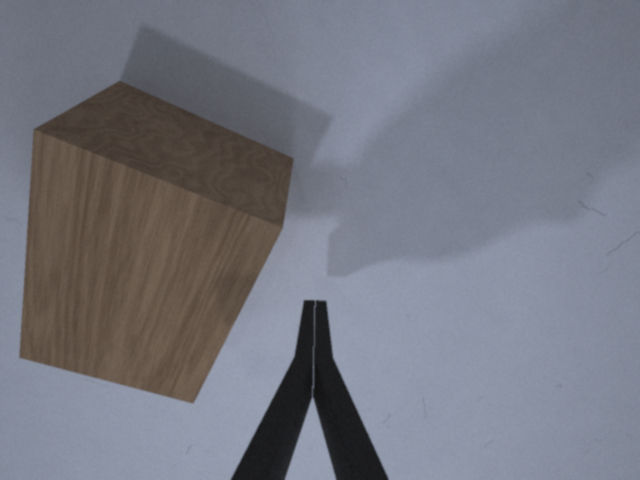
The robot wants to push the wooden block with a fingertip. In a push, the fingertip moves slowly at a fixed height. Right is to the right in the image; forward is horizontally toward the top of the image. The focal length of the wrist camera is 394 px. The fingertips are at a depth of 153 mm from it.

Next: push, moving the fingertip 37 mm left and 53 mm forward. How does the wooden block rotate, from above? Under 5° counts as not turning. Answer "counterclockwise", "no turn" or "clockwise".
counterclockwise

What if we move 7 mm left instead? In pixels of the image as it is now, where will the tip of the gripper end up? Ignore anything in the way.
(297, 321)

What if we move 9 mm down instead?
(315, 305)

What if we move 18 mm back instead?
(314, 351)

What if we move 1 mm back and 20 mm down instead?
(315, 288)

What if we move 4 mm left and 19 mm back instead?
(305, 353)

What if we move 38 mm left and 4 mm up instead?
(214, 328)
